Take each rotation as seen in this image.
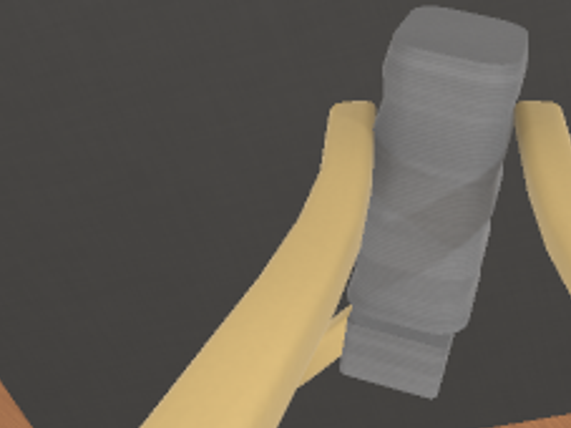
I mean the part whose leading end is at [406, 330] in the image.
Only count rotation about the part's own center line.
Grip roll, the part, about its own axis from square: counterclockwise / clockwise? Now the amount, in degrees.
12° clockwise
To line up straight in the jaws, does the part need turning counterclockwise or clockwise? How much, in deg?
12° counterclockwise
